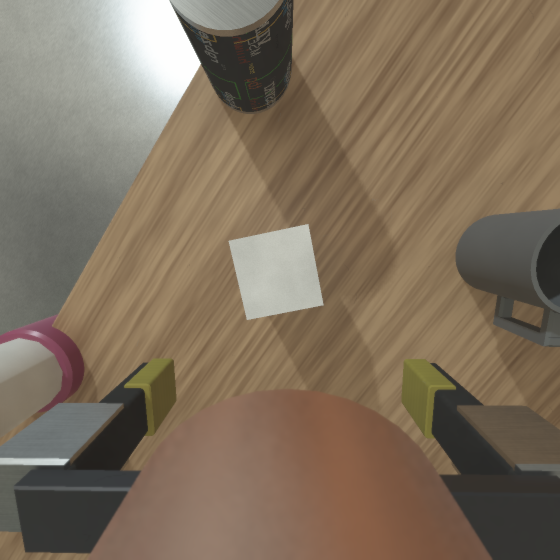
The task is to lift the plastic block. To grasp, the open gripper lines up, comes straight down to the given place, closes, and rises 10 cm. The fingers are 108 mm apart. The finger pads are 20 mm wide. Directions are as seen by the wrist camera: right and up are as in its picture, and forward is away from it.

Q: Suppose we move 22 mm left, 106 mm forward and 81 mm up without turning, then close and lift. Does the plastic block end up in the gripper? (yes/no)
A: yes

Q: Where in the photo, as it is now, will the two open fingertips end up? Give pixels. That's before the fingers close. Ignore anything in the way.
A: (194, 241) and (322, 239)

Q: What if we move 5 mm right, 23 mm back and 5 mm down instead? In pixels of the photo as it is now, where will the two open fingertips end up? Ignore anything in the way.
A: (166, 412) and (437, 414)

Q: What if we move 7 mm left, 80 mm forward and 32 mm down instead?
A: (204, 385) and (347, 386)

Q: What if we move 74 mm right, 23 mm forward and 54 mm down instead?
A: (321, 462) and (518, 464)

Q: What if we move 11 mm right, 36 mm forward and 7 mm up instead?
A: (215, 347) and (394, 347)
